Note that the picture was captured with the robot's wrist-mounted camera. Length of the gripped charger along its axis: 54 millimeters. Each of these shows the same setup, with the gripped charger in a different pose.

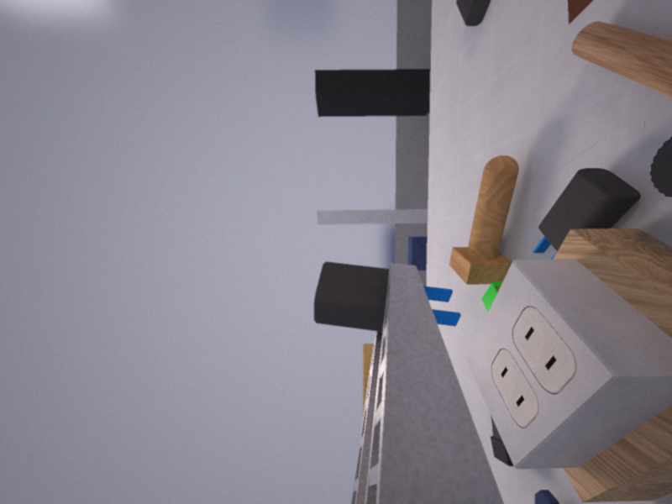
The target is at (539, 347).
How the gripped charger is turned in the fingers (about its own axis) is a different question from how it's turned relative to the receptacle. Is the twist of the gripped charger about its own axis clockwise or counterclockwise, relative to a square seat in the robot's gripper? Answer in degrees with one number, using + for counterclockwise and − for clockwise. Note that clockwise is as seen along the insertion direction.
12
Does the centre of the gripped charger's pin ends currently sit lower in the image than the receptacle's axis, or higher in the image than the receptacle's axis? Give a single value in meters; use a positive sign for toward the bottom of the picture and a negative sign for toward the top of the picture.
-0.0155
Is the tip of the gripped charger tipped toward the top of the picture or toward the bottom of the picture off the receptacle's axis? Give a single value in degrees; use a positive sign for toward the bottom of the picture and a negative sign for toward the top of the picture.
8
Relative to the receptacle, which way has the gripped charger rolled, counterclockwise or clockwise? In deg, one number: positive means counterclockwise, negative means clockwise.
0
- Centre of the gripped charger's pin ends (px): (454, 307)
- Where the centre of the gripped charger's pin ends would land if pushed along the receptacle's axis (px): (528, 306)

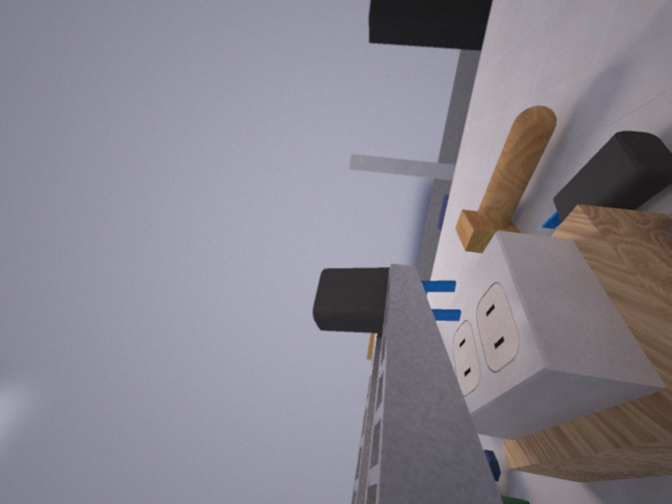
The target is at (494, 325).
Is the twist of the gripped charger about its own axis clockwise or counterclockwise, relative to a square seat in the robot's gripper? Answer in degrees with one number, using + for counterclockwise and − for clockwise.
-2
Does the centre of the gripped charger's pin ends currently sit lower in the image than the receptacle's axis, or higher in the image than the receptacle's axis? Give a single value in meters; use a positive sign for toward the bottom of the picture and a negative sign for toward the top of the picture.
-0.0072
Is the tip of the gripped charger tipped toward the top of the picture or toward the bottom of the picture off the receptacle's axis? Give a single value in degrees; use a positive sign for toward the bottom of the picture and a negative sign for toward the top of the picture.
-8
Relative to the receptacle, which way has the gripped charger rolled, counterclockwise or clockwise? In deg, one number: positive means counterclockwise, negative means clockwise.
-3
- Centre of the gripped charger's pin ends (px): (458, 300)
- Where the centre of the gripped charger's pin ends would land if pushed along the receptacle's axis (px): (489, 304)

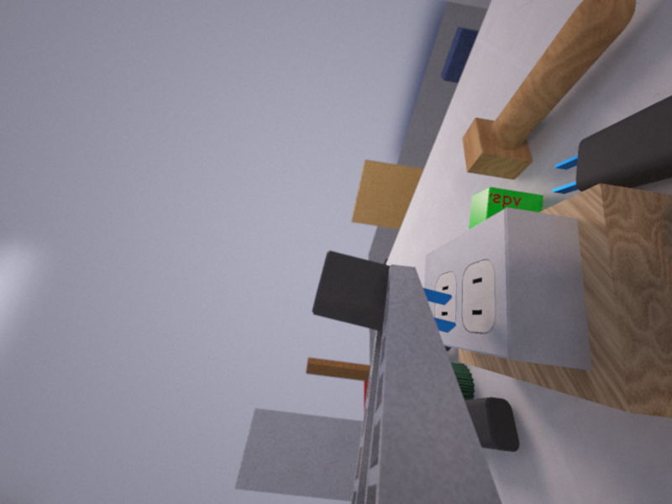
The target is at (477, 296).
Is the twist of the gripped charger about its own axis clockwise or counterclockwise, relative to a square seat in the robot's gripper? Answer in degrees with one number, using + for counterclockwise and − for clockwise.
-1
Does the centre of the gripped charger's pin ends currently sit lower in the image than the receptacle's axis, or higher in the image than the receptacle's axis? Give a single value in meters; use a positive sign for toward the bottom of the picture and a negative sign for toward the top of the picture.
0.0083
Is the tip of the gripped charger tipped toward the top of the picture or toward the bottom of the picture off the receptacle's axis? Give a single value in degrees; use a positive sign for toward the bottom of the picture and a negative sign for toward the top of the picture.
6
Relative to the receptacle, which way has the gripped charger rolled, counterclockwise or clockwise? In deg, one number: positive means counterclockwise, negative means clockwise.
27
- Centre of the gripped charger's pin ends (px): (450, 313)
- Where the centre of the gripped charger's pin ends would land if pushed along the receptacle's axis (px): (473, 316)

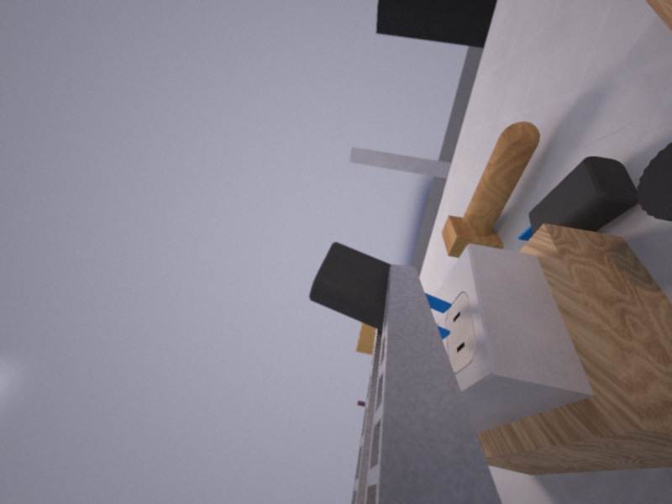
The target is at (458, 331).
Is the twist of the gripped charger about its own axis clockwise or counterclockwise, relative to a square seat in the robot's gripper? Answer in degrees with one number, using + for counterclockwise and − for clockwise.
1
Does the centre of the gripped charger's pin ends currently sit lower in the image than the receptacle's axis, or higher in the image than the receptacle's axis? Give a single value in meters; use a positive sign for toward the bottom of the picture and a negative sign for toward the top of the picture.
-0.0027
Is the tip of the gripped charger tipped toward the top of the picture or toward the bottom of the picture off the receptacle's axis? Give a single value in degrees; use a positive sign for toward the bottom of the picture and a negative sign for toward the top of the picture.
12
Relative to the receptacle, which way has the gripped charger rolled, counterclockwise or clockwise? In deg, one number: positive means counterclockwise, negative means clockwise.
1
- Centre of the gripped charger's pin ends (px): (447, 322)
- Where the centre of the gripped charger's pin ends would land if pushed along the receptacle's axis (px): (457, 324)

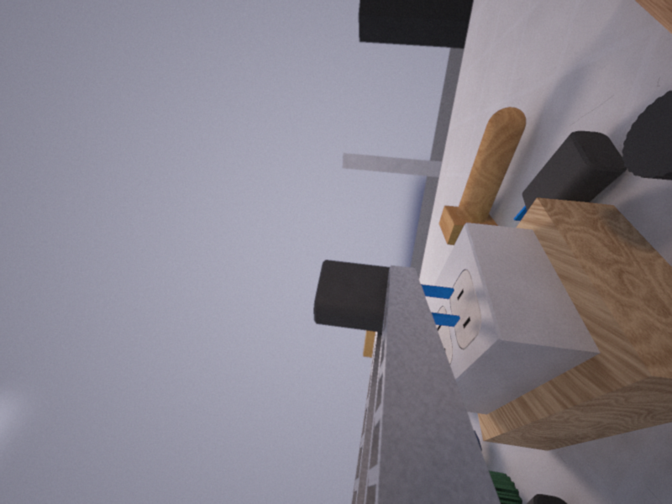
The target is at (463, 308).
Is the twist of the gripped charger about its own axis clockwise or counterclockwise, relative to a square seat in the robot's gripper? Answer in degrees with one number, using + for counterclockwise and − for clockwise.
0
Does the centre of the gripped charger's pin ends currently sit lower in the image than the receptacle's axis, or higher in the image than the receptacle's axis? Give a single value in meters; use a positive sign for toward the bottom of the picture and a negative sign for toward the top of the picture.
0.0000
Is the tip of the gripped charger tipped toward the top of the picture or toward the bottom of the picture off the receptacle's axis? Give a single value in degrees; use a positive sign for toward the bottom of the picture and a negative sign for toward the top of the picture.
0
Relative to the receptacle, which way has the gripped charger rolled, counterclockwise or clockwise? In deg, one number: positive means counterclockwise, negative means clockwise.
0
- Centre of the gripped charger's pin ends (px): (454, 307)
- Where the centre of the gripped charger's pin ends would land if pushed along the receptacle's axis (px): (463, 308)

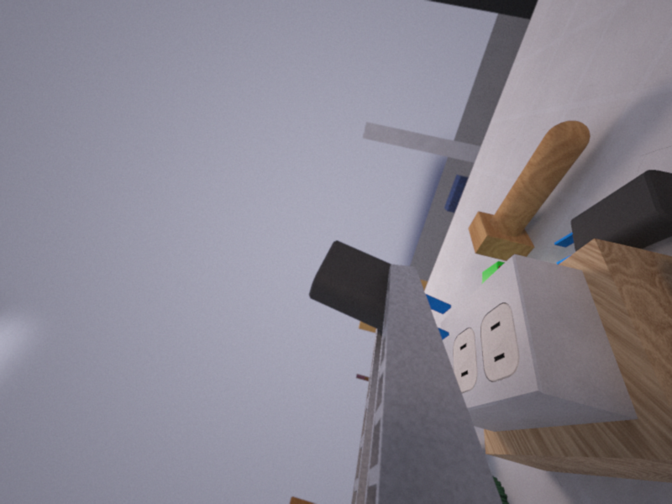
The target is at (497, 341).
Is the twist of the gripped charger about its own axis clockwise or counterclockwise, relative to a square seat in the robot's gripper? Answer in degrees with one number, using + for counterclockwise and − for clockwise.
0
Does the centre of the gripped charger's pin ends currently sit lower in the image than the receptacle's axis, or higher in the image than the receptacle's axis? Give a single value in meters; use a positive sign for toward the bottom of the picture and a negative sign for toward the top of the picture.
-0.0019
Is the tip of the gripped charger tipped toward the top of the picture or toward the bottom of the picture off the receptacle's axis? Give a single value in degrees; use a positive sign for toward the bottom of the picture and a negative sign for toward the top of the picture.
10
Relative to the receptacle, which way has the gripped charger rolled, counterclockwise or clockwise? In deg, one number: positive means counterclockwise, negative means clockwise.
5
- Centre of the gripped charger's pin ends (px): (446, 323)
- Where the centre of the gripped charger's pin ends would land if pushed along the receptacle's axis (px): (500, 337)

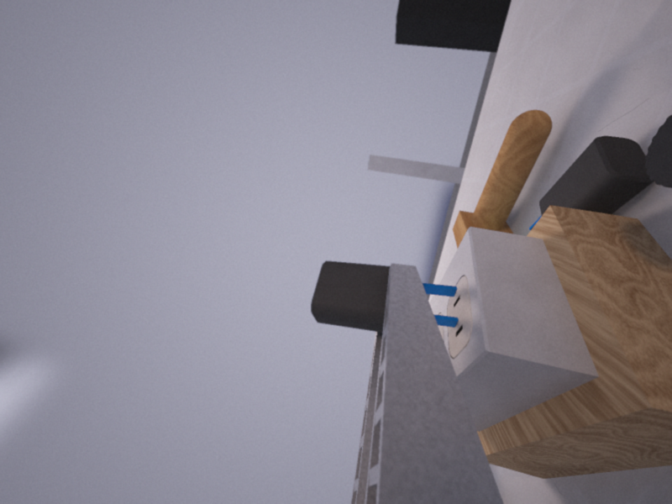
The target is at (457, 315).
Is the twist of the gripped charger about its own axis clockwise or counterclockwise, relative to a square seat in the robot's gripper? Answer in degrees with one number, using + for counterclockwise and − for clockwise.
-9
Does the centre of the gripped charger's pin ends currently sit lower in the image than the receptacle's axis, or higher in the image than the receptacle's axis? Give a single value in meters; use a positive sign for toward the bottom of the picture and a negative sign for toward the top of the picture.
-0.0032
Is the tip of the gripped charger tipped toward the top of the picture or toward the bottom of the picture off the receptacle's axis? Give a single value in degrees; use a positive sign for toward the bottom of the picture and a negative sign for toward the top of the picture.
-6
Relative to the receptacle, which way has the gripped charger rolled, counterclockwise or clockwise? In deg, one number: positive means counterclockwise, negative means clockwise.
-9
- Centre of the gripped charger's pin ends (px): (456, 306)
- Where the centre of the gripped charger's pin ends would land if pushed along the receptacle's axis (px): (458, 307)

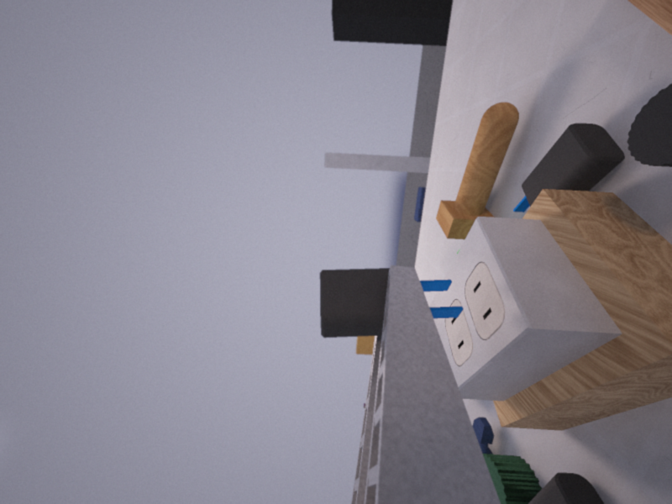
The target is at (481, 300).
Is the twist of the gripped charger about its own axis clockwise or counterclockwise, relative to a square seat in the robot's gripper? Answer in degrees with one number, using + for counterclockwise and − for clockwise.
0
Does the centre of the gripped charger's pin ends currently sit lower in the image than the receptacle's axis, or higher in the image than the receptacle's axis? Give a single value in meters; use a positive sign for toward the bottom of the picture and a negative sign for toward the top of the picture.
-0.0001
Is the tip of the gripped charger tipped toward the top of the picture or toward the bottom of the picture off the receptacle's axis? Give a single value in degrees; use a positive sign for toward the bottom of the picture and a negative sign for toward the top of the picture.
-5
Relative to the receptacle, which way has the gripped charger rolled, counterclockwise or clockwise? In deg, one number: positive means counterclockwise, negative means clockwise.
0
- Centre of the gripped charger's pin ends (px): (455, 298)
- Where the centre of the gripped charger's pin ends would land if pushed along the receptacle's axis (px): (482, 299)
